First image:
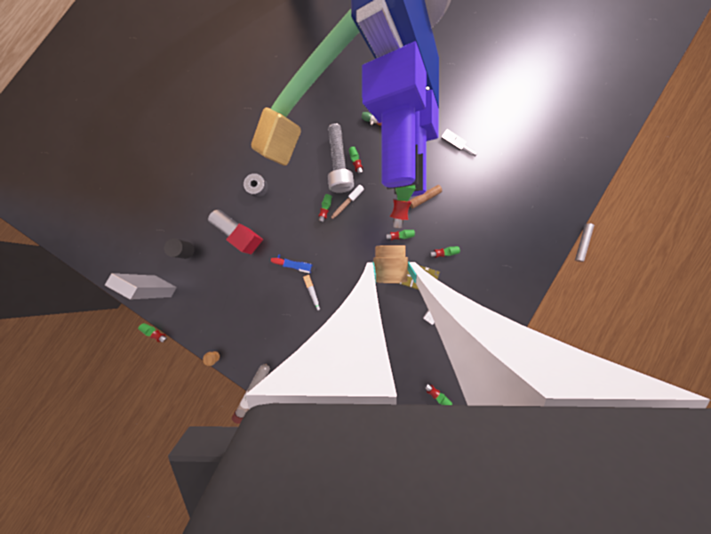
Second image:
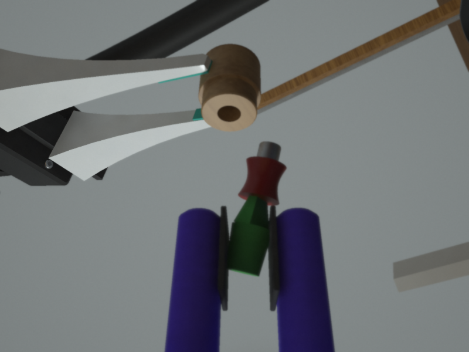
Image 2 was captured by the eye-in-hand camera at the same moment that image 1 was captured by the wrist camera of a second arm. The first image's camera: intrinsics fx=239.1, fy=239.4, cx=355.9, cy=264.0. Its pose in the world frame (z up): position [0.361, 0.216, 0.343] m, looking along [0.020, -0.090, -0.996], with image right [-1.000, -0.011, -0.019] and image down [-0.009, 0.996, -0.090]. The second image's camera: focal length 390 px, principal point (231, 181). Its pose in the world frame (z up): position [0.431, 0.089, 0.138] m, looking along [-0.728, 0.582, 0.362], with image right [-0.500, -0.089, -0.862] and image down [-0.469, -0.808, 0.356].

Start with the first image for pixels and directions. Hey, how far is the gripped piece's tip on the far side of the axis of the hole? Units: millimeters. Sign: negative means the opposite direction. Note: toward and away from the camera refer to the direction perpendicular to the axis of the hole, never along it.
13.5
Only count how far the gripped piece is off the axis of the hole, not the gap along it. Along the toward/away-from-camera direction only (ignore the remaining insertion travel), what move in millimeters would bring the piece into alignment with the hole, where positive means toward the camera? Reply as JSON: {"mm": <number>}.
{"mm": 13.5}
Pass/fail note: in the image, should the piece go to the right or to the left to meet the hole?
To the left
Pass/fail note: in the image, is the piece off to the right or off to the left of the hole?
Off to the right
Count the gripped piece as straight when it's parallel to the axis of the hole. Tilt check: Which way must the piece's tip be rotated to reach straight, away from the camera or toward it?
The tip must be rotated 18° toward the camera.
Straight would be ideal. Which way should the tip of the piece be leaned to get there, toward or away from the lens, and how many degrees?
Toward the lens, 18°
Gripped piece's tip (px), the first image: (397, 226)
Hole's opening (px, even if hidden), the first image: (390, 246)
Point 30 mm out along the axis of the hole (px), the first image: (390, 201)
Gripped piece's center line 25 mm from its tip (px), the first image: (404, 191)
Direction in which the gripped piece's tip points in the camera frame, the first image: [-0.14, 0.92, 0.36]
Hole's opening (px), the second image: (229, 113)
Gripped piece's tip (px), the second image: (270, 145)
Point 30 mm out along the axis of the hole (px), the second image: (226, 184)
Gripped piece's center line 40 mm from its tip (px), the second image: (243, 264)
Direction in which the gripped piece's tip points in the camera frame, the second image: [0.23, -0.94, 0.26]
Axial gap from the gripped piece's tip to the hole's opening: 14.6 mm
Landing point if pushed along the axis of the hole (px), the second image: (269, 113)
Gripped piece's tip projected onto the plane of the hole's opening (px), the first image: (397, 246)
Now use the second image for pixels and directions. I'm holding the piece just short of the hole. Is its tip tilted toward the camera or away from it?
Toward the camera.
